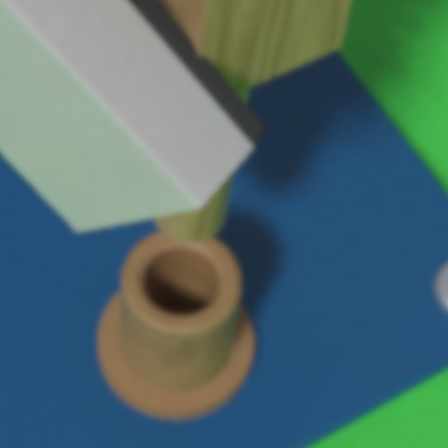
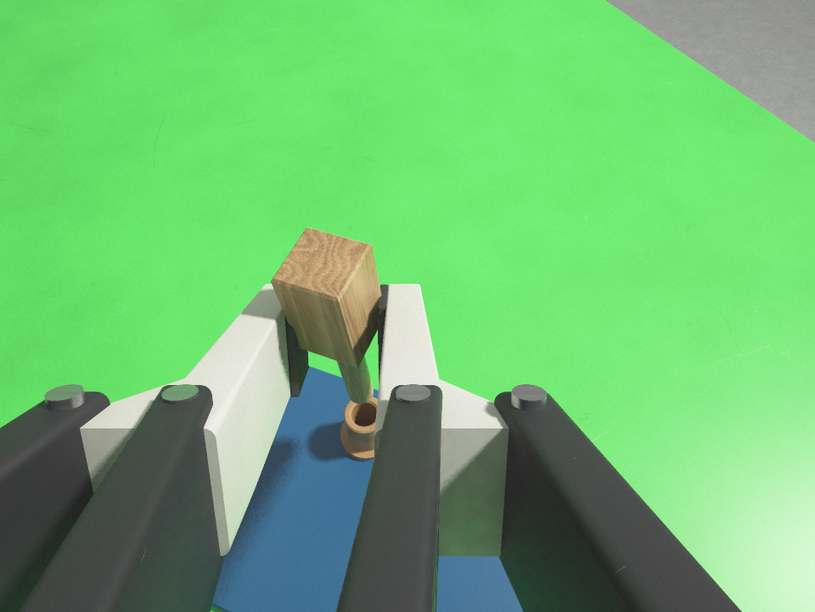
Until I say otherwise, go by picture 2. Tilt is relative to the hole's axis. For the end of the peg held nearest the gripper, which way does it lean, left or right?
left
